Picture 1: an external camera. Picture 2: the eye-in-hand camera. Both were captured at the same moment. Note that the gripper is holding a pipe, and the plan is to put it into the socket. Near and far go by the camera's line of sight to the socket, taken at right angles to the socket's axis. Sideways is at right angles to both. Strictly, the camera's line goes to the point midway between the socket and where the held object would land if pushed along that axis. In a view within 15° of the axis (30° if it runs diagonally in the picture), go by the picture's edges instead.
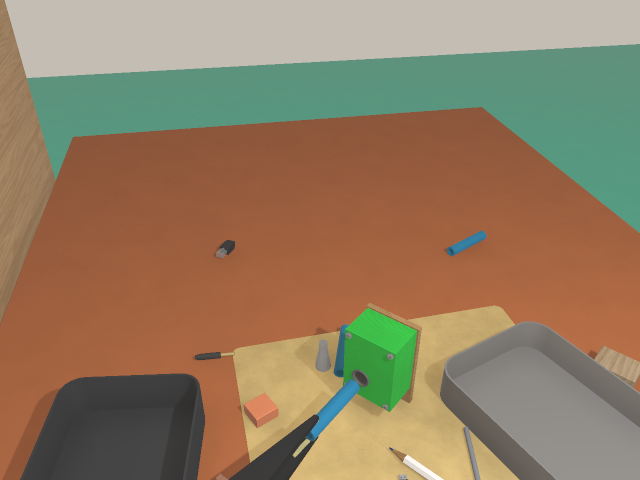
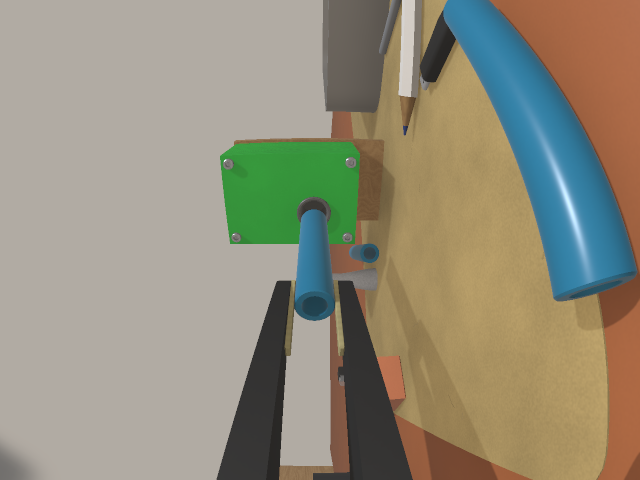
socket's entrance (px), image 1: [360, 378]
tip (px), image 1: [353, 385]
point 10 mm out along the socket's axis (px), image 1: [355, 384]
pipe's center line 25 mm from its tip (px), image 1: [340, 399]
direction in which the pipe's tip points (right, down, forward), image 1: [0.60, -0.44, 0.66]
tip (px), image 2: [313, 221]
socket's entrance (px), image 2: [313, 213]
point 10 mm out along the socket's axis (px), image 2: [313, 219]
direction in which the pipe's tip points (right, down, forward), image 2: [-0.01, -0.46, 0.89]
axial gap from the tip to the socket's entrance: 13 mm
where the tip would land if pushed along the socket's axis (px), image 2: [313, 213]
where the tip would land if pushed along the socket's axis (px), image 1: [360, 378]

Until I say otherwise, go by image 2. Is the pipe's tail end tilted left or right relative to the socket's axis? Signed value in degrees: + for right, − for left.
0
